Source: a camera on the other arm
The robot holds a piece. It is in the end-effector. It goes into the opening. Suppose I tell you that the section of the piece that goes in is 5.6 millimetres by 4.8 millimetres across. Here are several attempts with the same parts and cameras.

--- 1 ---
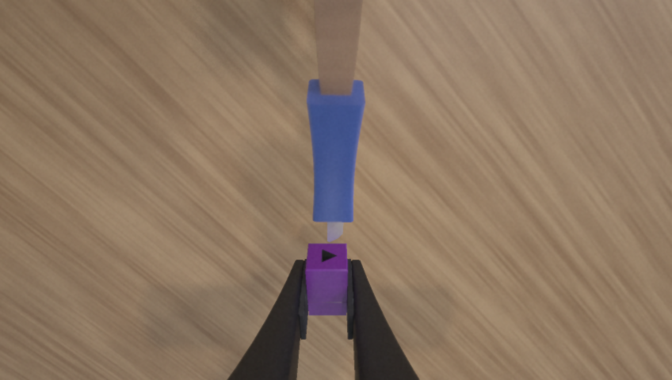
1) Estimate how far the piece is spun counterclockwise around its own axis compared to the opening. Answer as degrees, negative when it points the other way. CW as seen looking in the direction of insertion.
0

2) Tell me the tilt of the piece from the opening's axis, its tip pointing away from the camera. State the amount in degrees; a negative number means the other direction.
+13

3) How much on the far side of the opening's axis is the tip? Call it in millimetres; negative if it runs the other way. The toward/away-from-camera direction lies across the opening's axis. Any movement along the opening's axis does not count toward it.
+1.1

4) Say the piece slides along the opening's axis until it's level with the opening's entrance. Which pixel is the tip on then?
[332, 253]

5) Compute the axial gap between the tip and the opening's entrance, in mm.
6.7 mm

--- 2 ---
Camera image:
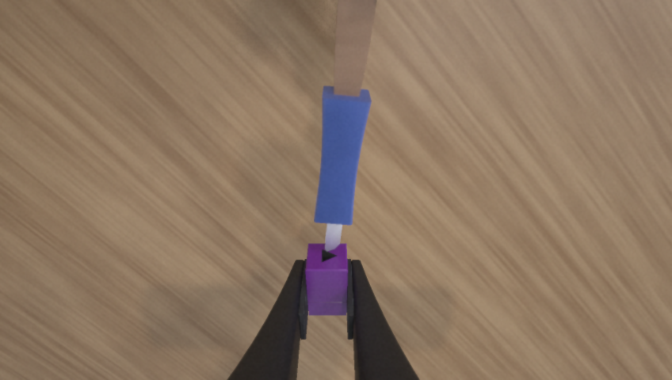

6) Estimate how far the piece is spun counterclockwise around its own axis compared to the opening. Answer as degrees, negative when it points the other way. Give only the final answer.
0

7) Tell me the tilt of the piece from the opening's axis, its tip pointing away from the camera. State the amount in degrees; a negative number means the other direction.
0

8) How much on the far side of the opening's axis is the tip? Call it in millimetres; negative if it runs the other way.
+1.9

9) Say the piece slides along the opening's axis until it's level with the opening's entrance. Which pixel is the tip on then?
[329, 251]

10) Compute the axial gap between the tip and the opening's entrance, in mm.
1.4 mm

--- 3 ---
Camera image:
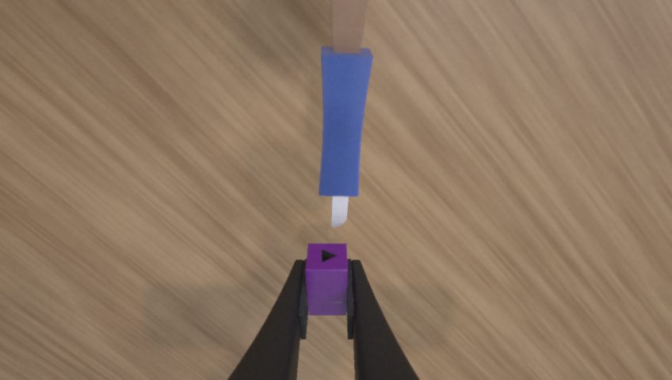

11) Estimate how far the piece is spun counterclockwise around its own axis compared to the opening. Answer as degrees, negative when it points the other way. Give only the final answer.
+1

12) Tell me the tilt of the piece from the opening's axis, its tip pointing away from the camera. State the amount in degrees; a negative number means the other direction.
0

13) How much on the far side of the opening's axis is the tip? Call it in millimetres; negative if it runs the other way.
+2.9

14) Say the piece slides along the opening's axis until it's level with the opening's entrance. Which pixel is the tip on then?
[336, 249]

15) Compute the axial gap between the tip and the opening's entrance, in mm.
10.6 mm
